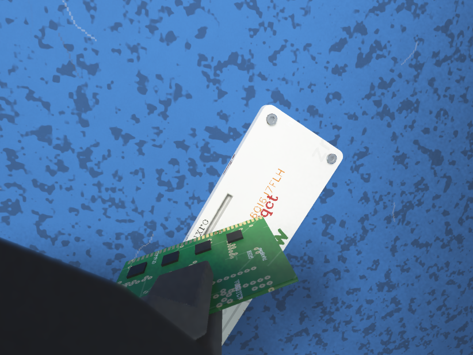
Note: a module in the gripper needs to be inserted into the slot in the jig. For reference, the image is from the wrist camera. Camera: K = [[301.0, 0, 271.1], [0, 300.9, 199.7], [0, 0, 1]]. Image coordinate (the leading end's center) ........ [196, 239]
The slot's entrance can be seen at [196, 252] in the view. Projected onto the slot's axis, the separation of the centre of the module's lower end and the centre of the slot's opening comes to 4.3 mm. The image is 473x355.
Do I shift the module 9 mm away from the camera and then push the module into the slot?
No. Twist the module 43° counterclockwise, as seen from its rear end. Then make that move, and guide it straight in.
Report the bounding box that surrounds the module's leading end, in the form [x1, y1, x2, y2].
[128, 216, 260, 263]
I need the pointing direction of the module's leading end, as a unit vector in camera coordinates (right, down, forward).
[-0.22, -0.29, 0.93]
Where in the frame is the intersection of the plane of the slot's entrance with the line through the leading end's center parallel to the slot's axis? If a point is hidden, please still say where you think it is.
[197, 235]
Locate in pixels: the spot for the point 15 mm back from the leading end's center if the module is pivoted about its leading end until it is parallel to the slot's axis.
[195, 253]
